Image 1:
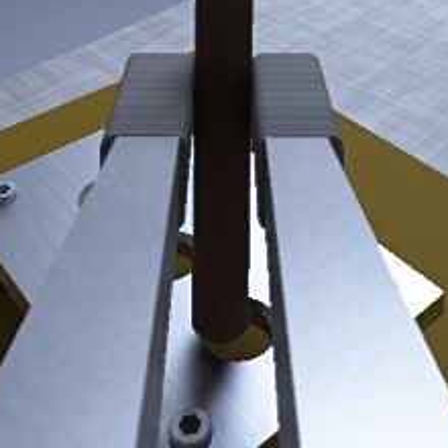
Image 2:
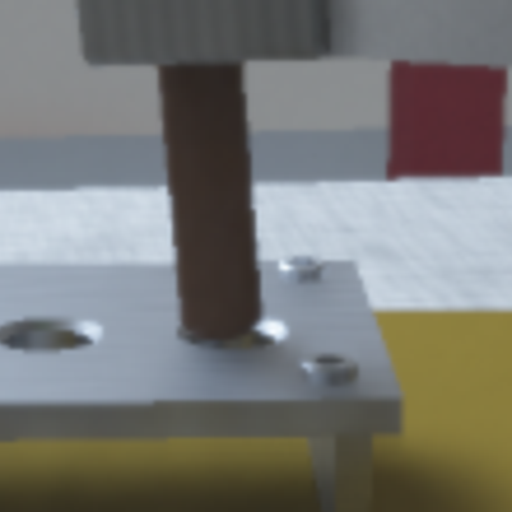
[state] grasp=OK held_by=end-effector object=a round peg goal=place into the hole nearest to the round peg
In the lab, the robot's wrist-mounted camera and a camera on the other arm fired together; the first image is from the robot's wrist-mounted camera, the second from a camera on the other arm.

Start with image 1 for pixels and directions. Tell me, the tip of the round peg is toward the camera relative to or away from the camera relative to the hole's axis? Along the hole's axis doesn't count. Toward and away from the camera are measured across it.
Toward

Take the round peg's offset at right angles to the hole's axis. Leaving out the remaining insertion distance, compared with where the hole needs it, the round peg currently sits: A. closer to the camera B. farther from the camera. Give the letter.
A

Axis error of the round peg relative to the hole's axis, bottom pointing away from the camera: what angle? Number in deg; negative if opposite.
-7

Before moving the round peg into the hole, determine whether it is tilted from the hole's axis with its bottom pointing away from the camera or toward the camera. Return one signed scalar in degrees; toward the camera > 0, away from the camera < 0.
+7

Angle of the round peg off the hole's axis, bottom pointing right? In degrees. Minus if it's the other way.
-3

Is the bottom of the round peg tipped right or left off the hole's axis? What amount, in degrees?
Left, 3°
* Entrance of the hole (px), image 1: (239, 327)
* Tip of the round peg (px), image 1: (220, 330)
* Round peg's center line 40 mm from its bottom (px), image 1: (224, 1)
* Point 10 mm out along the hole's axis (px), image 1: (236, 253)
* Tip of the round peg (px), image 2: (223, 335)
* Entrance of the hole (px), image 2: (231, 332)
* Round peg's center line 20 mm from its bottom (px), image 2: (202, 96)
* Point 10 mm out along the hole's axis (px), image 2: (231, 218)
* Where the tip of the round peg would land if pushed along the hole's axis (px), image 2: (223, 340)
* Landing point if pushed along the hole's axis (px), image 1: (220, 333)

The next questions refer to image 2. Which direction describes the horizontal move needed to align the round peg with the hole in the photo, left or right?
Right
